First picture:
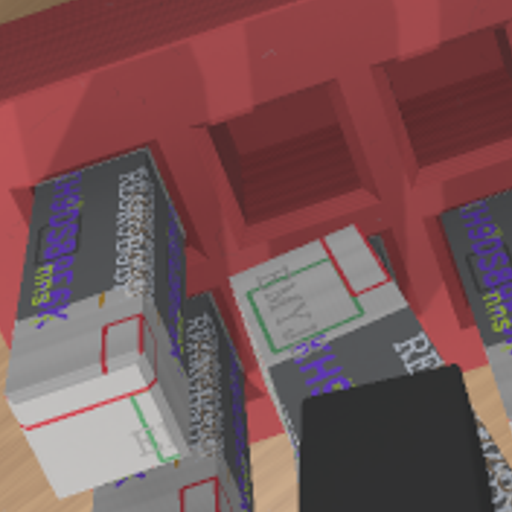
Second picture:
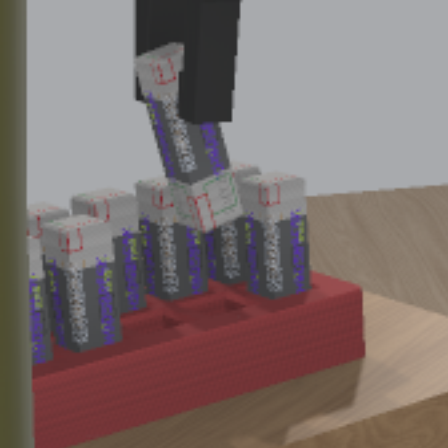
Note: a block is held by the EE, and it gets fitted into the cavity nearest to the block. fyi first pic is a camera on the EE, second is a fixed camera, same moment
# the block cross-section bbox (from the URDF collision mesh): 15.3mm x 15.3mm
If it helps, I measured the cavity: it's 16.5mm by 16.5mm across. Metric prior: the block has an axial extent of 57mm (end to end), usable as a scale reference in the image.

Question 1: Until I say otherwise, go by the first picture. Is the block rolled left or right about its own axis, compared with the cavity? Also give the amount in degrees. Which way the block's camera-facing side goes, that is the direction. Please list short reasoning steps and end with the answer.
Across its tip, its midline runs from [253, 324] to [363, 276]
Matched to the cavity, that would run from [254, 326] to [362, 273]
So it's rolled about 3° right
Answer: right, 3 degrees

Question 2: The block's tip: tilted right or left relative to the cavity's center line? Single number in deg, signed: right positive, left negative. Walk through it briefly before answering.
Tip at [308, 300]
10 mm back along its center line: [336, 354]
If it were straight, that would be at [318, 360]
The difference has a component of 18.8 px right
At about 9.5 px/mm, that's 18.8 / 9.5 = 2.0 mm
Its tail end leans asin(2.0 / 10) = 12° that way, so its tip points left
Answer: -12

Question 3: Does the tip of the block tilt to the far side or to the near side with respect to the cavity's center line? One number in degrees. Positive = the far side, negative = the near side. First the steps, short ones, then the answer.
Tip at [308, 300]
10 mm back along its center line: [336, 354]
If it were straight, that would be at [318, 360]
The difference has a component of 2.1 px to the near side
At about 7.65 px/mm, that's 2.1 / 7.65 = 0.3 mm
Its tail end leans asin(0.3 / 10) = 2° that way, so its tip points to the far side
Answer: 2

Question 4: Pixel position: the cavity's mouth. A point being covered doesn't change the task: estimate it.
[287, 165]

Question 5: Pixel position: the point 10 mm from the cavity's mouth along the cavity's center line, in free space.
[294, 209]

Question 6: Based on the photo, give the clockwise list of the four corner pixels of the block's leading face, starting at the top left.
[236, 276], [348, 228], [377, 322], [269, 370]

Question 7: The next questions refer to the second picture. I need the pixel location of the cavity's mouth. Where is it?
[218, 303]

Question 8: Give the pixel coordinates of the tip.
[211, 221]

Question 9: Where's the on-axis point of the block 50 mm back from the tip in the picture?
[171, 72]

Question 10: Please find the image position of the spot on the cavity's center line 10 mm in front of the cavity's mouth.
[215, 274]

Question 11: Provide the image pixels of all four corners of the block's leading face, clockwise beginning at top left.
[183, 225], [217, 209], [240, 217], [205, 233]

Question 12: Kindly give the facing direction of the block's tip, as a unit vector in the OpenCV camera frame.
[0.22, 0.86, 0.46]

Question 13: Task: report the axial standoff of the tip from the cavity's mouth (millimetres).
27.6 mm

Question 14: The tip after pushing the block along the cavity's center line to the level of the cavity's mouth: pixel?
[218, 303]

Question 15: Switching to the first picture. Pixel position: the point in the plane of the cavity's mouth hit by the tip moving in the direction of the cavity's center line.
[287, 165]

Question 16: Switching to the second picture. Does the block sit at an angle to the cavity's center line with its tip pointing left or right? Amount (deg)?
right, 10 degrees

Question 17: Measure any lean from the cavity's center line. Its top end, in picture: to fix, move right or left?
right
